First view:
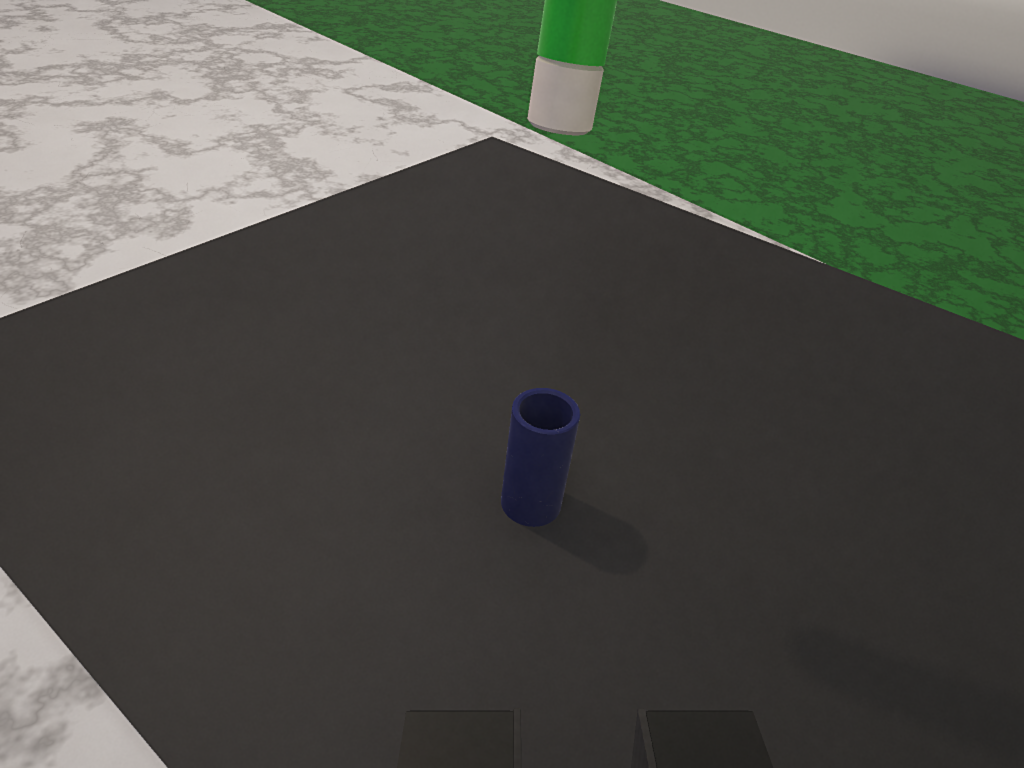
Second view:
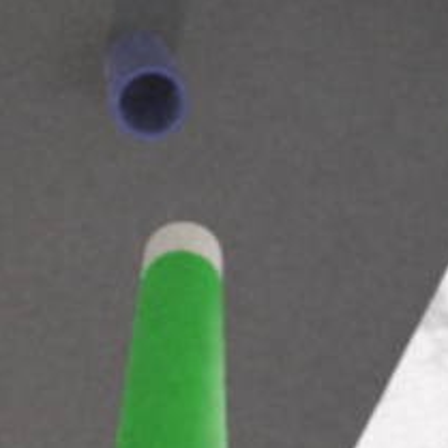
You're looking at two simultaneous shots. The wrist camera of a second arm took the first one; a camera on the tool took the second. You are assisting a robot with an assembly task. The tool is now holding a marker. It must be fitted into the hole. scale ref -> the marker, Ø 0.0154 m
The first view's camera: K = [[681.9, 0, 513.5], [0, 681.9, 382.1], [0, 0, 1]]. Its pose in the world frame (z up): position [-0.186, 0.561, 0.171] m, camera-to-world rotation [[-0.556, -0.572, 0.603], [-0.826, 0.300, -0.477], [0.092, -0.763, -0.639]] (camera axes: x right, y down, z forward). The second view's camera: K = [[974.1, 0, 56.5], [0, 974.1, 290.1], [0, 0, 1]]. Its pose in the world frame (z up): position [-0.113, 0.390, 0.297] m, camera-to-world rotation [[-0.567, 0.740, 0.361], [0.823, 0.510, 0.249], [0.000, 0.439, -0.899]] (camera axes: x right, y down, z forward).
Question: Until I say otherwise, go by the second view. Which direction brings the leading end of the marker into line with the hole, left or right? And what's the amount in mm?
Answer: Right, 3 mm
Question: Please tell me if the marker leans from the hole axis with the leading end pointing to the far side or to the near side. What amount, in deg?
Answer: Far side, 2.6°
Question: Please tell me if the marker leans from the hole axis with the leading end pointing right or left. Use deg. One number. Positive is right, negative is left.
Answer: 7.6
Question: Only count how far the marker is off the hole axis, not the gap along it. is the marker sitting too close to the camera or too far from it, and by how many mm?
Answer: too far from the camera, 8 mm
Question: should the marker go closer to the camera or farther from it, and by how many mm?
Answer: closer to the camera, 8 mm
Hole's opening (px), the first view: (546, 409)
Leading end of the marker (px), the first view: (559, 127)
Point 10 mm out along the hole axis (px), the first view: (550, 385)
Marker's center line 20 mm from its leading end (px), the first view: (575, 34)
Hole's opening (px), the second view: (150, 103)
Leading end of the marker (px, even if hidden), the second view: (183, 255)
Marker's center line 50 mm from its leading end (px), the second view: (175, 382)
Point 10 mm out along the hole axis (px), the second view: (153, 113)
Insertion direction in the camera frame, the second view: [0.00, -0.44, 0.90]
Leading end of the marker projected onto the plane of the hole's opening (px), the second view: (147, 131)
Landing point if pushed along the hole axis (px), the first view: (522, 400)
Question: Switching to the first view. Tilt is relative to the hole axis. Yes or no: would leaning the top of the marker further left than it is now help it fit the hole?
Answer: yes
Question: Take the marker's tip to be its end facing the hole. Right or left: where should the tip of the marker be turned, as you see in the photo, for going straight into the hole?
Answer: right
